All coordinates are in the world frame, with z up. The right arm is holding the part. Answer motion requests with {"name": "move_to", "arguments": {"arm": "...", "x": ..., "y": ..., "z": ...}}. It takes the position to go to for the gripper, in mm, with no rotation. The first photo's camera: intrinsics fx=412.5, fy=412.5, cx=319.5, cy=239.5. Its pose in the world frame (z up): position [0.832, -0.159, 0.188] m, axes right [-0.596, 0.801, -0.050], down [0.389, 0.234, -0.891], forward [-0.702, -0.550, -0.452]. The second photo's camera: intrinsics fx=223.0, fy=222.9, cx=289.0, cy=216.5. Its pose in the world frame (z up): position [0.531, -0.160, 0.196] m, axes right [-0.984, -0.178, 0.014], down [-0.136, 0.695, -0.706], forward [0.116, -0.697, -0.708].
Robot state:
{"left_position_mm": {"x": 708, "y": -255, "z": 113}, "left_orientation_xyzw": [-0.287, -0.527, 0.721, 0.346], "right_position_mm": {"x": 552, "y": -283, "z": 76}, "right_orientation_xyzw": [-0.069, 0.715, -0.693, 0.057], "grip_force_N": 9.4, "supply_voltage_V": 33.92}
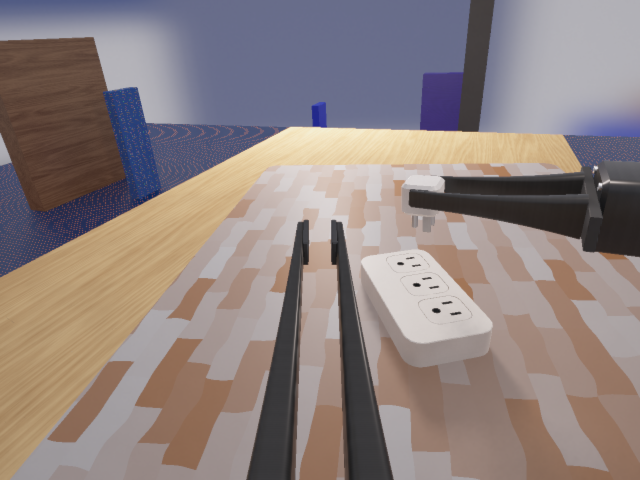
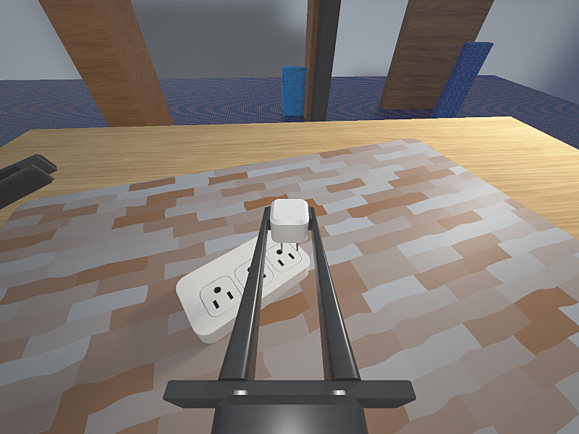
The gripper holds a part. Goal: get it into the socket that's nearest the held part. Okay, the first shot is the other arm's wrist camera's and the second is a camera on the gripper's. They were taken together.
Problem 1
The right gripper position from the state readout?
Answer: {"x": 552, "y": -283, "z": 76}
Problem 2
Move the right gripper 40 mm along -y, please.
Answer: {"name": "move_to", "arguments": {"arm": "right", "x": 552, "y": -323, "z": 76}}
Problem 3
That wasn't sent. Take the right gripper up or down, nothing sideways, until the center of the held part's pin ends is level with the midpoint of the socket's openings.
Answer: {"name": "move_to", "arguments": {"arm": "right", "x": 552, "y": -283, "z": 45}}
